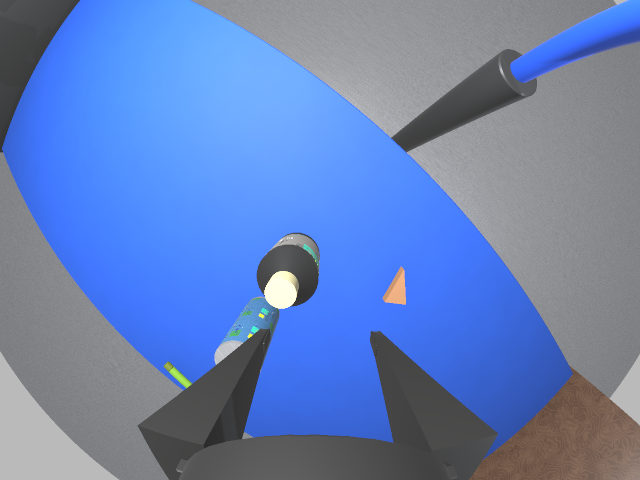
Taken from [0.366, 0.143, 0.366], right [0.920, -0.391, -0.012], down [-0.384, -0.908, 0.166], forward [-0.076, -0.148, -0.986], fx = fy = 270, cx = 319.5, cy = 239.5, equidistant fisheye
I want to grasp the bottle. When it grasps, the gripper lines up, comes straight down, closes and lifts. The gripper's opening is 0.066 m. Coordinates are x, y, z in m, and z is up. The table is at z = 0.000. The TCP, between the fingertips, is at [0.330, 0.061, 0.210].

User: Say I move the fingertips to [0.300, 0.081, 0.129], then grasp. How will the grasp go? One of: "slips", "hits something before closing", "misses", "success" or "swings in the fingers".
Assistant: success

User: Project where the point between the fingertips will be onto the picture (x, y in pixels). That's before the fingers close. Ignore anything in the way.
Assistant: [283, 284]

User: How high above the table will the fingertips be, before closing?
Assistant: 0.129 m

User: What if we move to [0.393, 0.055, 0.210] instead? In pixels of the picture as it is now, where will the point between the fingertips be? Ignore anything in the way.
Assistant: [413, 307]

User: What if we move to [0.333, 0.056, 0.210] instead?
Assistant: [327, 340]

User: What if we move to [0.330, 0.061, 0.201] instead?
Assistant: [320, 329]

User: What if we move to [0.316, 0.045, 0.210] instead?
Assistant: [311, 359]

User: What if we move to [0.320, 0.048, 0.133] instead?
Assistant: [316, 309]

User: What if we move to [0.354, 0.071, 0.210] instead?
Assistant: [349, 310]

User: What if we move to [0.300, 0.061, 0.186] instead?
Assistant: [284, 332]

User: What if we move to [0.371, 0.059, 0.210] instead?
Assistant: [380, 314]
